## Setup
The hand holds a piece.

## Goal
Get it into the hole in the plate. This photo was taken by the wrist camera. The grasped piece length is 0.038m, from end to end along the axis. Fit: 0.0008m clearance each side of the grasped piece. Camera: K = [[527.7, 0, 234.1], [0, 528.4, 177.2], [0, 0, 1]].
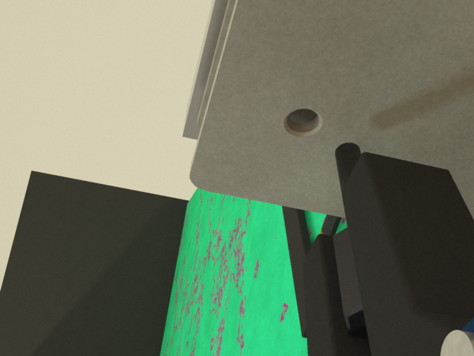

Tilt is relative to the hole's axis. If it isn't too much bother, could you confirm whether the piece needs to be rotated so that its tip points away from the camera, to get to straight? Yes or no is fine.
No
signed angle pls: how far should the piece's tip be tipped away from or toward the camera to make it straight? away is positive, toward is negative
-7.2°
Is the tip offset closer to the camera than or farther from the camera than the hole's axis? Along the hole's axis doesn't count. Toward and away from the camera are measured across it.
farther
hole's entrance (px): (303, 123)
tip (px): (347, 152)
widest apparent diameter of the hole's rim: 33 px
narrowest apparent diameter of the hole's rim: 24 px
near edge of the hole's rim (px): (301, 110)
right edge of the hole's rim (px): (319, 121)
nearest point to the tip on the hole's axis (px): (303, 139)
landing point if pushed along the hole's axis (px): (345, 136)
